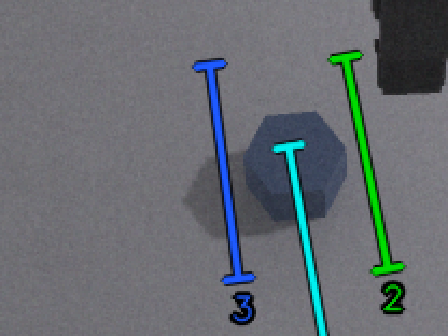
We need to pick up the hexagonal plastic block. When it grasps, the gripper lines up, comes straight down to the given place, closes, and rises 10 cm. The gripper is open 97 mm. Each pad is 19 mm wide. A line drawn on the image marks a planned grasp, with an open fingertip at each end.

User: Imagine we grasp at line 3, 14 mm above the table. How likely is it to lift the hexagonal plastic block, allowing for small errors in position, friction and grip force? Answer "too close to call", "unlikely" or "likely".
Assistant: unlikely
